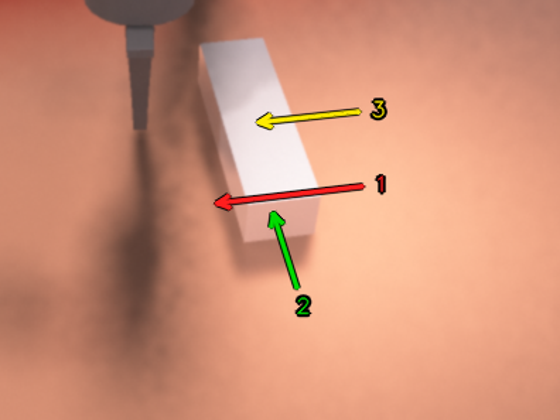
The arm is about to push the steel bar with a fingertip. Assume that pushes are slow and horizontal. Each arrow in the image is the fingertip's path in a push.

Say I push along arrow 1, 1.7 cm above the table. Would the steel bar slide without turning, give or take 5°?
No
